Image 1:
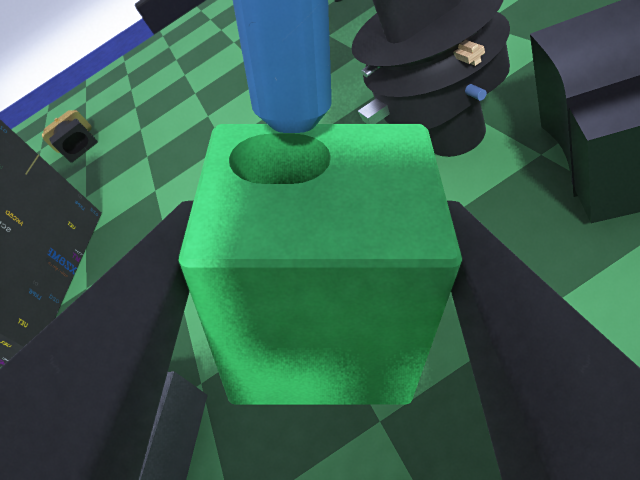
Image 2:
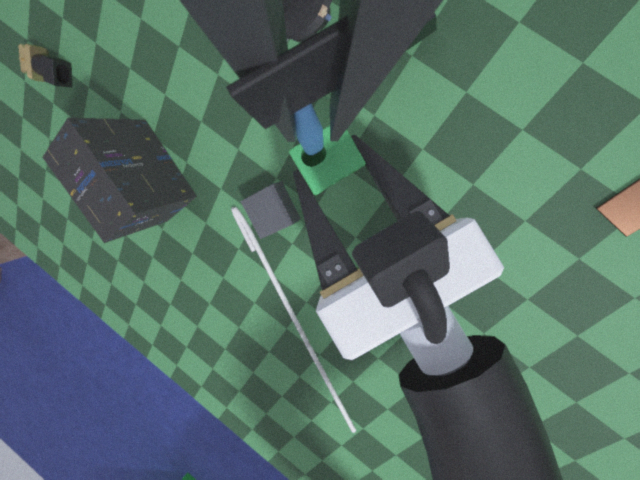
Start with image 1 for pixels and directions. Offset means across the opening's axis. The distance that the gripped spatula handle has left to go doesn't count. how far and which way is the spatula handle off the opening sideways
2.9 mm right
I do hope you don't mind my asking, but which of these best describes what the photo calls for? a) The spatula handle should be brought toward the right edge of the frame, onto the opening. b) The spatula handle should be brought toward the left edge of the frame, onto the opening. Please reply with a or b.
b
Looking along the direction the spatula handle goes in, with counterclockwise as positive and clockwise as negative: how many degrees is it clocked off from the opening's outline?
-3.3°
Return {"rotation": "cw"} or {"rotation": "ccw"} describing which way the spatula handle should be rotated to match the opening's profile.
{"rotation": "ccw"}
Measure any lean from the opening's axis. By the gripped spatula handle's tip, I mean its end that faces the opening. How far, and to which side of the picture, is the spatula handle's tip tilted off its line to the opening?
2.8° to the right
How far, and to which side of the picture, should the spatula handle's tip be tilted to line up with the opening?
2.8° to the left
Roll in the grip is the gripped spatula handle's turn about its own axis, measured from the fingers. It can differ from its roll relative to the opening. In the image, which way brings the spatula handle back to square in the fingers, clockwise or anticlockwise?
clockwise
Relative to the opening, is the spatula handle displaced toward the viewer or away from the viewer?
Away from the viewer
